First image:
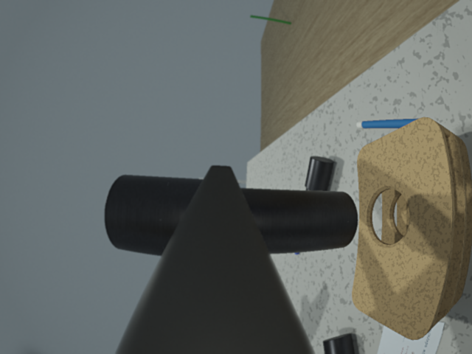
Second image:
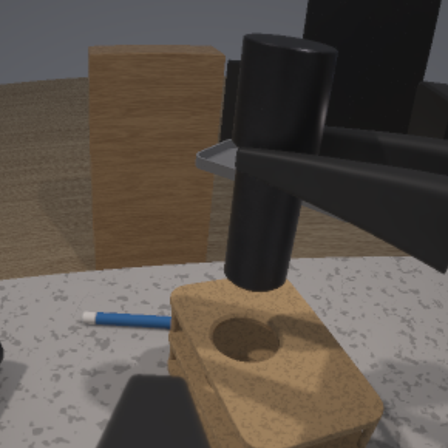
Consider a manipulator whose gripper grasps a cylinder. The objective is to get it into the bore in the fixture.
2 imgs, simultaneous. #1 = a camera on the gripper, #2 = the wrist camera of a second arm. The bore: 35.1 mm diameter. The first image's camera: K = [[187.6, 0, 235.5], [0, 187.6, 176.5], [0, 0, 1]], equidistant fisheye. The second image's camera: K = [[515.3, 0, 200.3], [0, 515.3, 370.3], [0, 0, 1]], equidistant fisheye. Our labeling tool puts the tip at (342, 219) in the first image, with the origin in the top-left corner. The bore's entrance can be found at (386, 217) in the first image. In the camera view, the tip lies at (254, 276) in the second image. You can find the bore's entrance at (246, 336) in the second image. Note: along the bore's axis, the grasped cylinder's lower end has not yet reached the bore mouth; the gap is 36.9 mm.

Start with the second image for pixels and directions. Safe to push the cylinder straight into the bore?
Yes. It's lined up and straight, so push it straight in.

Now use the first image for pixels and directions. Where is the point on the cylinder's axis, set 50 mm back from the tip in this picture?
(249, 221)

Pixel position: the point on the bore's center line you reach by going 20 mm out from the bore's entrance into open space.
(365, 219)

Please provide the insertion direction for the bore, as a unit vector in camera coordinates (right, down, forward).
[1.00, 0.05, 0.08]

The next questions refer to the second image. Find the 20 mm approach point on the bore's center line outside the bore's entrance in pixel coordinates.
(251, 305)

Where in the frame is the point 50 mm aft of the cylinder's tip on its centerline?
(270, 178)

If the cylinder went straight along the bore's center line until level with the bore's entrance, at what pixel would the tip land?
(244, 335)

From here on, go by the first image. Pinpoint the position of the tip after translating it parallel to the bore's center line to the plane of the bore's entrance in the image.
(385, 215)
